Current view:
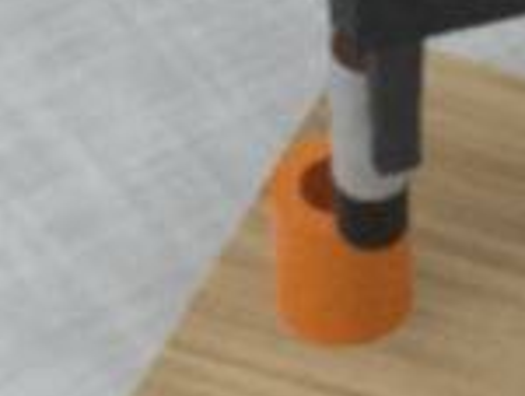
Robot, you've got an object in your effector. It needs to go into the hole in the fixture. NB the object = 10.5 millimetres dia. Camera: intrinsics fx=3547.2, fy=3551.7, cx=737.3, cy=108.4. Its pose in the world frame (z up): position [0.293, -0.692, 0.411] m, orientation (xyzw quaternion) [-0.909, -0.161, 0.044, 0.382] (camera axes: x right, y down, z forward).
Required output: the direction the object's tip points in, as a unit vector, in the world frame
[-0.09, 0.18, -0.98]
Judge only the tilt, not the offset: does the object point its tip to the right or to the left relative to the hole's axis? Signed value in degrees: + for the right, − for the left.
-0.3
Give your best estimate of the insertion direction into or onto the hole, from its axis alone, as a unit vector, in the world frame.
[0.00, 0.00, -1.00]
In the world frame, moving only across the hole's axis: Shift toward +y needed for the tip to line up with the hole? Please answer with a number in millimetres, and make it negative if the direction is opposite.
7.7
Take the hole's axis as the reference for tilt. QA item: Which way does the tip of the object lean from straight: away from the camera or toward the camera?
The tip leans 11.7° away from the camera.
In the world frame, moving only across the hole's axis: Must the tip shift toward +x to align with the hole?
no
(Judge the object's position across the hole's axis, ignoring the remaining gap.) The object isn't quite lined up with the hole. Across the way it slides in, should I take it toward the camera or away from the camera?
away
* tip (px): (372, 221)
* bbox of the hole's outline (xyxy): [298, 155, 380, 213]
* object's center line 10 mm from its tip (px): (371, 183)
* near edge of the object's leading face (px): (373, 251)
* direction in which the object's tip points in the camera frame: [-0.07, 0.55, 0.83]
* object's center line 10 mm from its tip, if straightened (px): (370, 171)
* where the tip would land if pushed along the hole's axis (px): (373, 236)
